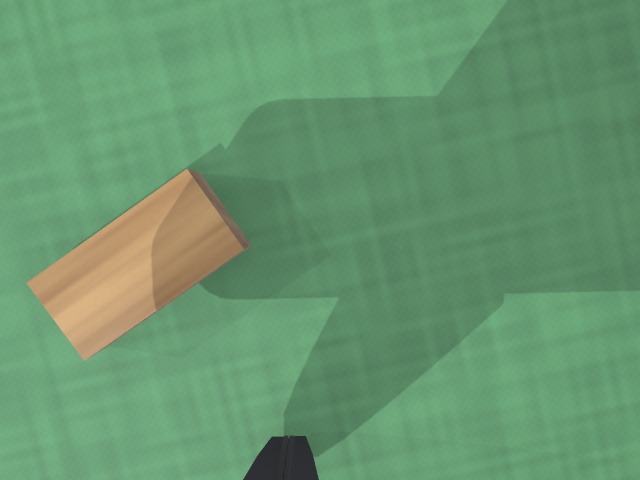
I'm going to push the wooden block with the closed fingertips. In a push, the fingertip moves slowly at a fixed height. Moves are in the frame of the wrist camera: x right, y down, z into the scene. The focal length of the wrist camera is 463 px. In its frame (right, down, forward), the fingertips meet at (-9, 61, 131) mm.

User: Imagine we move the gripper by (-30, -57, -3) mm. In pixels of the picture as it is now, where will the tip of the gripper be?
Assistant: (177, 254)

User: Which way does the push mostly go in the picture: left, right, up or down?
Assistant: up

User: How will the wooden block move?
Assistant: It slides, and turns counterclockwise by about 35° (seen from above).

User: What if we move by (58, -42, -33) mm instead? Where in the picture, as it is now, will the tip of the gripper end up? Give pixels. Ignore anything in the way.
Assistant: (554, 330)
